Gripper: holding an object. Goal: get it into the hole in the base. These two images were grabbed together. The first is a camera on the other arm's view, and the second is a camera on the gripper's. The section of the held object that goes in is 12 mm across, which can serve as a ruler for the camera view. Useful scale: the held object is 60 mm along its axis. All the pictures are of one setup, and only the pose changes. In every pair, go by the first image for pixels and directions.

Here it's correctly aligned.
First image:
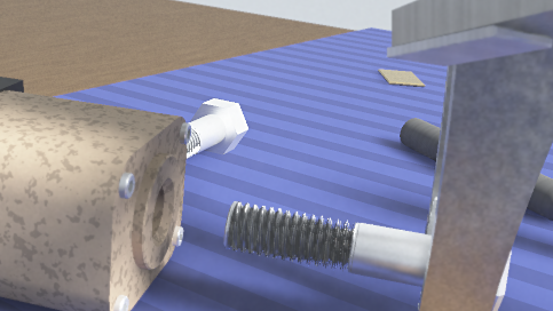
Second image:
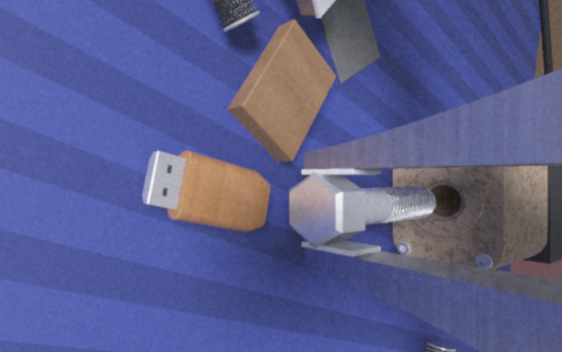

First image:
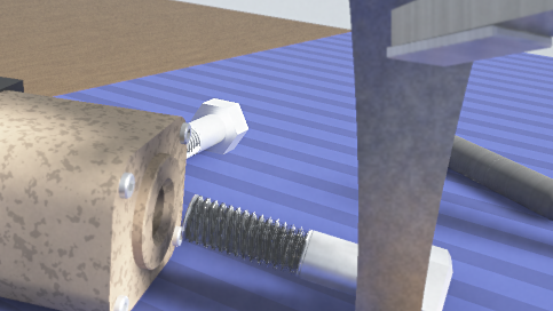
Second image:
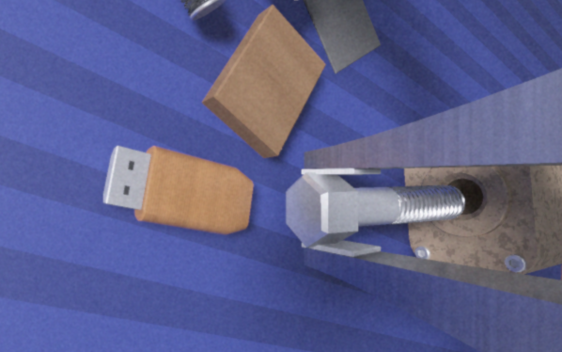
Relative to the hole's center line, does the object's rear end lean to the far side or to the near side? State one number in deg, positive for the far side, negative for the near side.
+3
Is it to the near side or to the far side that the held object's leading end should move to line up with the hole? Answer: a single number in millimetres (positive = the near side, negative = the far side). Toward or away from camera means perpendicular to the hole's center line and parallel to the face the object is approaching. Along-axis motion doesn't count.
+2
